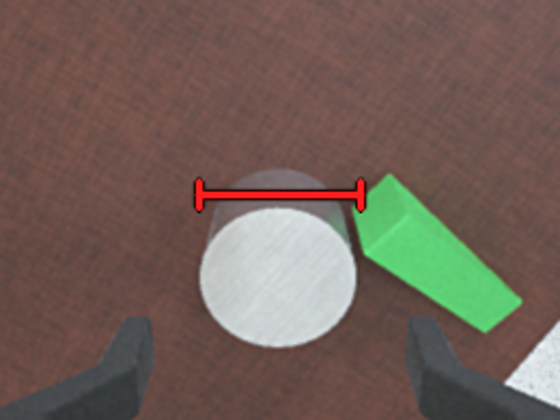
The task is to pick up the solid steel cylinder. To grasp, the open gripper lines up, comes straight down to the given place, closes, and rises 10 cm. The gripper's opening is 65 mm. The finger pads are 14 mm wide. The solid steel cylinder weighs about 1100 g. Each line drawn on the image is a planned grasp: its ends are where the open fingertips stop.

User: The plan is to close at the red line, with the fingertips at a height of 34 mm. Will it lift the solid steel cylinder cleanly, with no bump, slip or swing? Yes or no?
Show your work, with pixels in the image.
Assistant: Open fingertips: [199, 194] and [360, 195]
Way in: clear.
The fingers overlap it by 12 mm from their tips.
They meet a corner or a slope.
That's too steep for friction to hold.
Answer: No
